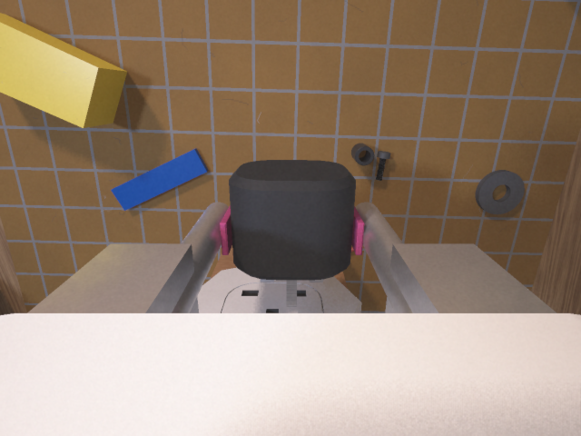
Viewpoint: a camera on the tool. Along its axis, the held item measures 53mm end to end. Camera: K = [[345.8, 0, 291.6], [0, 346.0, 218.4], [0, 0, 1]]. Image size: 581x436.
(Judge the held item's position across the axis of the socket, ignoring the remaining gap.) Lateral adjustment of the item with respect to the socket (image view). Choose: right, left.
Left
